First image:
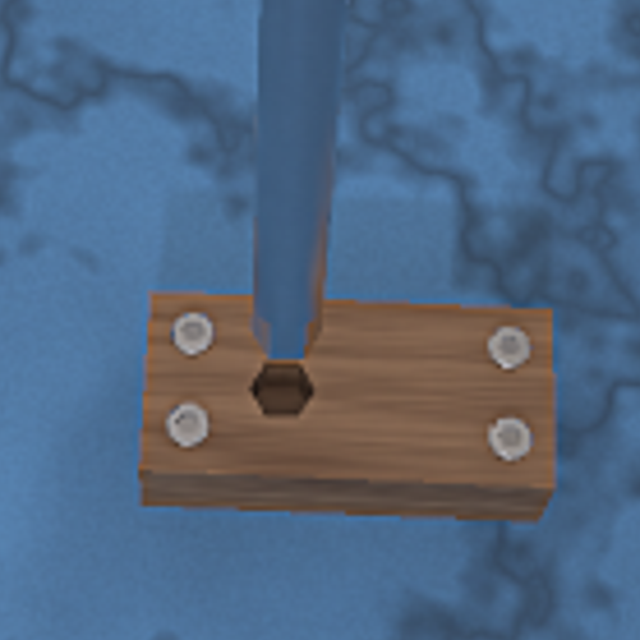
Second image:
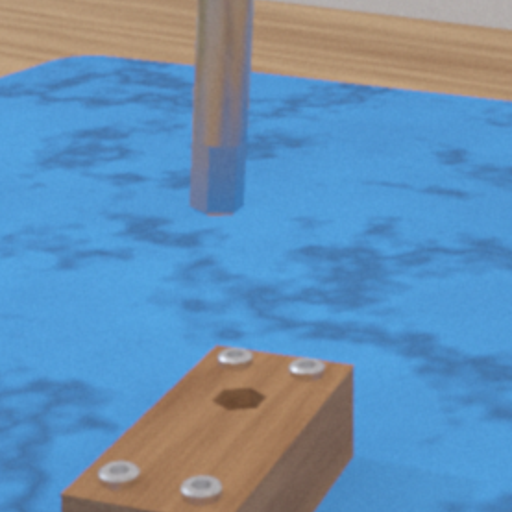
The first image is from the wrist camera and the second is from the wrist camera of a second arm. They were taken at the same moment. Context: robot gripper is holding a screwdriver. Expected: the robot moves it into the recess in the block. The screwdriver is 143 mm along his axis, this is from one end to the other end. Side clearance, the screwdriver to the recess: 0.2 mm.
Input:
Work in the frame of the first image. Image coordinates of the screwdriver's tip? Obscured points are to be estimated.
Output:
[286, 333]
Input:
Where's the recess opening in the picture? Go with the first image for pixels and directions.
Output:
[282, 389]
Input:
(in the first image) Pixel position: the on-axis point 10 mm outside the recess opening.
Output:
[285, 361]
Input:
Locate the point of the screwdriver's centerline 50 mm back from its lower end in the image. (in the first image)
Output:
[298, 114]
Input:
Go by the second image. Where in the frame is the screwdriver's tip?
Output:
[216, 209]
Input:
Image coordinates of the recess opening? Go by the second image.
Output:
[239, 398]
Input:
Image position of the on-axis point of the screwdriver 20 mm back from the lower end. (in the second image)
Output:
[222, 67]
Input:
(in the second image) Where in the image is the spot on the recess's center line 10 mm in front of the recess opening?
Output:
[237, 333]
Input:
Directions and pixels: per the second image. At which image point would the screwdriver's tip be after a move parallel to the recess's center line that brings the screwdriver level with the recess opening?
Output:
[221, 394]
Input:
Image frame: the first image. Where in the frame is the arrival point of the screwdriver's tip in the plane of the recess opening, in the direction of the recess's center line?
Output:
[276, 413]
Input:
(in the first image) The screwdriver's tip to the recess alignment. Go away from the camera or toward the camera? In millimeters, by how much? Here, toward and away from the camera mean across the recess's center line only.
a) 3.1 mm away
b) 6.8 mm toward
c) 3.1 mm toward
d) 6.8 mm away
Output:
a
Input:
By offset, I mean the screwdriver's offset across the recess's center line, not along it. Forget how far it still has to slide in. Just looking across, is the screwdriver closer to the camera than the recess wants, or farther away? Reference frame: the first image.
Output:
closer
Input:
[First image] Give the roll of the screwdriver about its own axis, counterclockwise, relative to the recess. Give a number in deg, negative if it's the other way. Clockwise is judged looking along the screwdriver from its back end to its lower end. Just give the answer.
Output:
2
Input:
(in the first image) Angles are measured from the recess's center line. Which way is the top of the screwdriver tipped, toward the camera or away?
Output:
away
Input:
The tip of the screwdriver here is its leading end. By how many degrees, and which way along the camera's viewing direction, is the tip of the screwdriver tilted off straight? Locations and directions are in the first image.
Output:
3° toward the camera
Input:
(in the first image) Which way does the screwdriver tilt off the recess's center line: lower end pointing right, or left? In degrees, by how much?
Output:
Right, 2°
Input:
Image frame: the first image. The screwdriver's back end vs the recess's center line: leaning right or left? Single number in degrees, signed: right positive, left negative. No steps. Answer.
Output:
-2
